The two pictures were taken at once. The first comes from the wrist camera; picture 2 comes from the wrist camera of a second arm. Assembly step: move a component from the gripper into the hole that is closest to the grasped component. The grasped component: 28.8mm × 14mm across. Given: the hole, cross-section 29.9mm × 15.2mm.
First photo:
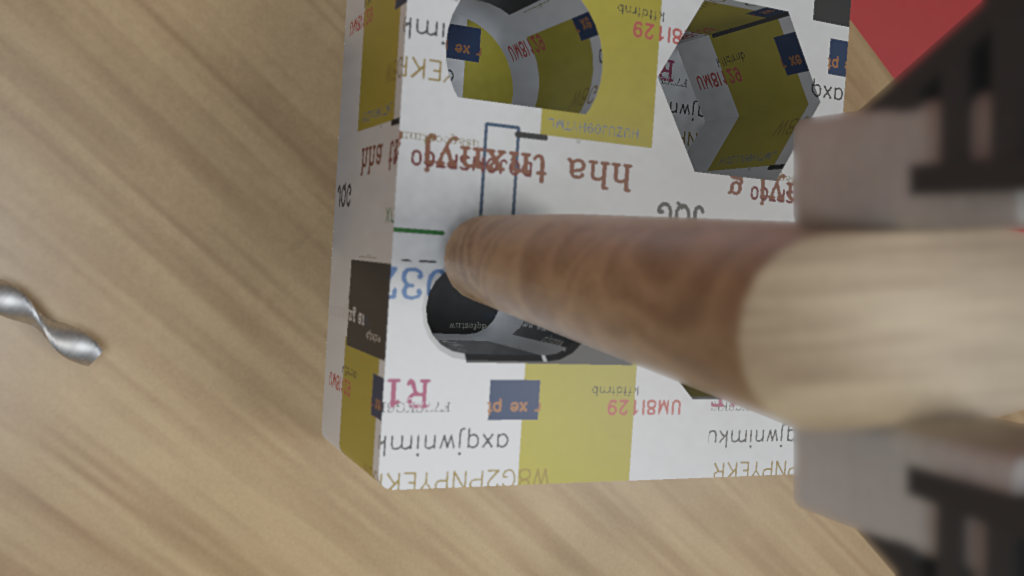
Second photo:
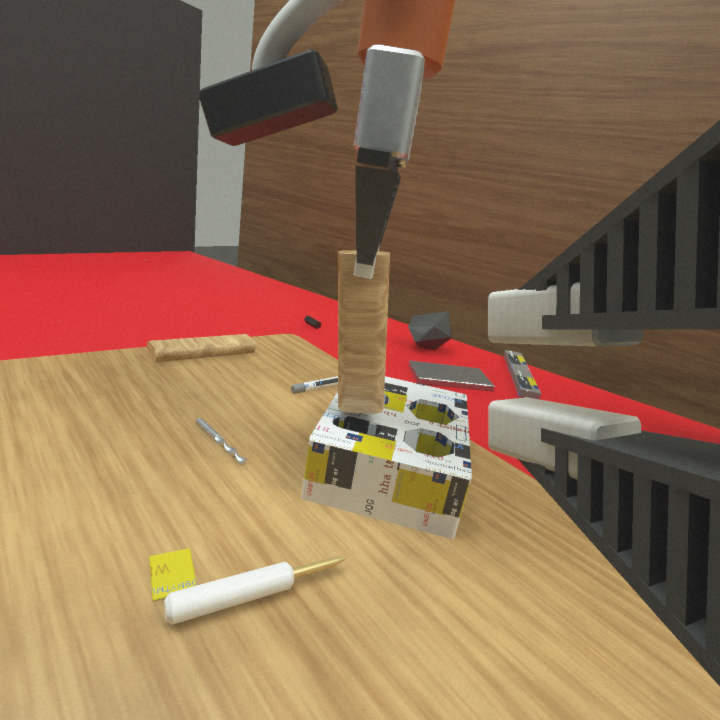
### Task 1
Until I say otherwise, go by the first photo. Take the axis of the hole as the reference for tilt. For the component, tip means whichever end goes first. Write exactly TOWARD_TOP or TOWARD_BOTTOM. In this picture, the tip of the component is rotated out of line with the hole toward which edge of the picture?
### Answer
TOWARD_TOP
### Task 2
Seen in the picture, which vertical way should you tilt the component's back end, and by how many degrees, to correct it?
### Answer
Up, 3°
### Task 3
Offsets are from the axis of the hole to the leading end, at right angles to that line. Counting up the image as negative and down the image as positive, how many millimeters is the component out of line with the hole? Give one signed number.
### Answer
-9 mm
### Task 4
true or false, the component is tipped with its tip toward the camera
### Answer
false
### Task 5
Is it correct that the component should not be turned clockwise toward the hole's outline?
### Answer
No
